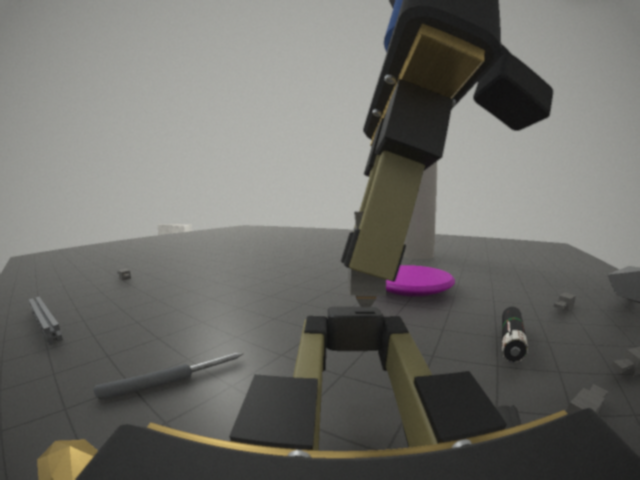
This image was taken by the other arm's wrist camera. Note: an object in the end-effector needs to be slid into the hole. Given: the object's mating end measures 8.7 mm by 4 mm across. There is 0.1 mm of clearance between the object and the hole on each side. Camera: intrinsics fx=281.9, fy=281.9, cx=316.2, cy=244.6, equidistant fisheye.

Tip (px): (365, 307)
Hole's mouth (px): (365, 312)
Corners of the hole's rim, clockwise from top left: (354, 311), (374, 311), (375, 313), (355, 313)
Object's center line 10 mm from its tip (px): (366, 284)
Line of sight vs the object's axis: 77°
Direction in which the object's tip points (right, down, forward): [-0.02, 1.00, 0.00]
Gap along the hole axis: 2.5 mm
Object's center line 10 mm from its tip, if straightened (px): (366, 284)
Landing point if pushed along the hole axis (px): (365, 312)
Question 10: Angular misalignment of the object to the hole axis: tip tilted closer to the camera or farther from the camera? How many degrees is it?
0°
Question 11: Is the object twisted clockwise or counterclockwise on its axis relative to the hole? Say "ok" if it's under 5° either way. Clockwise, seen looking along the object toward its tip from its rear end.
ok
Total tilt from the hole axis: 0°
